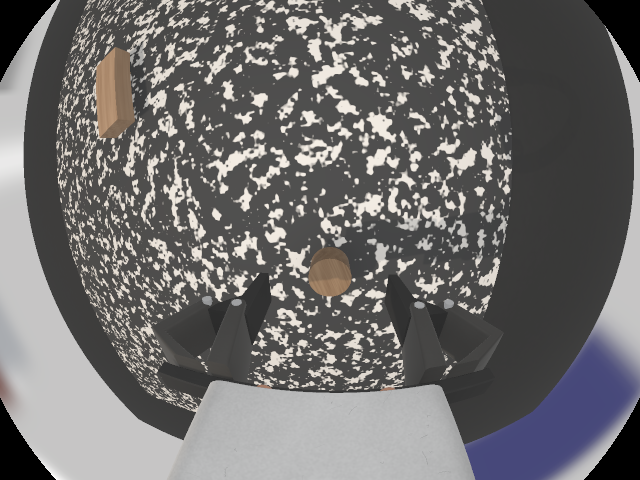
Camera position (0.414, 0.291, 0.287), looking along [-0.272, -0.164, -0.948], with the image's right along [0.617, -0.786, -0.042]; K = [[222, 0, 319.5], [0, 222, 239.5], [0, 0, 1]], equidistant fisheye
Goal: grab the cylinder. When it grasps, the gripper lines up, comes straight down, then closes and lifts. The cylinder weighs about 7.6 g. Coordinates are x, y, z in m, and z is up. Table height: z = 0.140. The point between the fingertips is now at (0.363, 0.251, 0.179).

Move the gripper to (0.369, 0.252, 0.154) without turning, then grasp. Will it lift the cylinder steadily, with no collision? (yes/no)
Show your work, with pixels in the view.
Open fingertips: (281, 261) and (382, 262)
Their height above the table: 0.014 m
Way in: clear.
The fingers overlap it by 0.007 m from their tips.
Width at the pads: 0.027 m
Once gripped, the pads press on it head-on.
Weight: about 7.6 g
Center of mass: (329, 271), 0.007 m horizontally from the middle of where it's gripped
The pads can hold that.
Answer: yes
